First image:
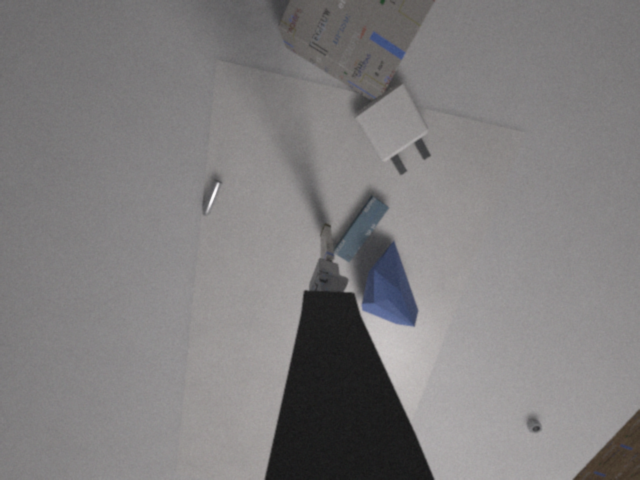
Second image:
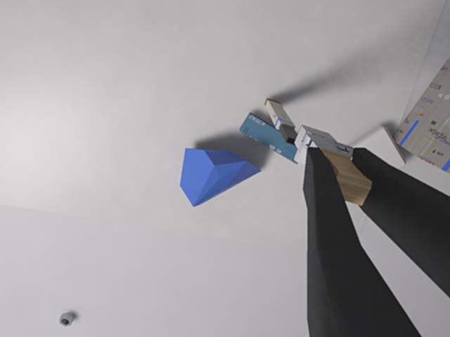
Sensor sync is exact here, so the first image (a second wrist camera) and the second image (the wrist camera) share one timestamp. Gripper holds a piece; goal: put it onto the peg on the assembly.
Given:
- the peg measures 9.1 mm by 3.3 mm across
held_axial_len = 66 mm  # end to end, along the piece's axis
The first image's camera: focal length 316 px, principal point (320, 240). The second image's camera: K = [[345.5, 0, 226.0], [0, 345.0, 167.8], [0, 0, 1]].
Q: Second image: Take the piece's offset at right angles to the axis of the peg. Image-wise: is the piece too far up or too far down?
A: Too far up
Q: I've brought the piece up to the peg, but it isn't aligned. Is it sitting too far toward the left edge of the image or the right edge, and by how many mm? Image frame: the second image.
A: The right edge, 8.9 mm
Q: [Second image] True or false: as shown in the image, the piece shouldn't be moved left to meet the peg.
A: False
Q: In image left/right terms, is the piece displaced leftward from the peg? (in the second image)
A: No
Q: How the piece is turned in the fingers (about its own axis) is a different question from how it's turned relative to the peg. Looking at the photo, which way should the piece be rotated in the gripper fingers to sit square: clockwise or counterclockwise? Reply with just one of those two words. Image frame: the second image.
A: counterclockwise
